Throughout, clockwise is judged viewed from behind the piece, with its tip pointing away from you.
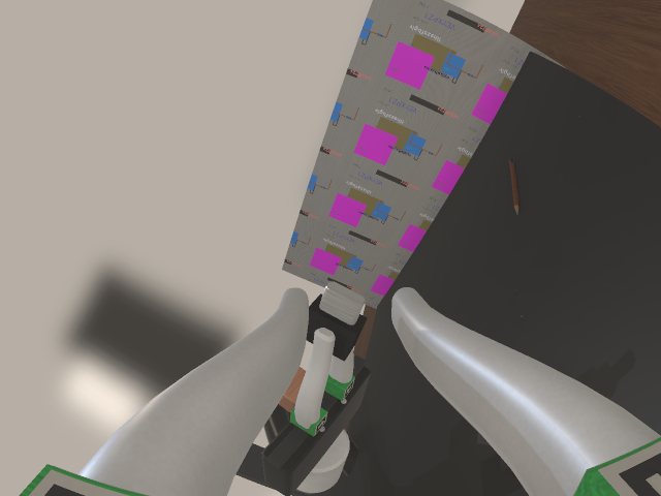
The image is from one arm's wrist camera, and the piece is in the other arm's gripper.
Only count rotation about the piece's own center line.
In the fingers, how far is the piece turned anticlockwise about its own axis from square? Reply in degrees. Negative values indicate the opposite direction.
-6
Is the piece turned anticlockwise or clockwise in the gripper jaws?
clockwise
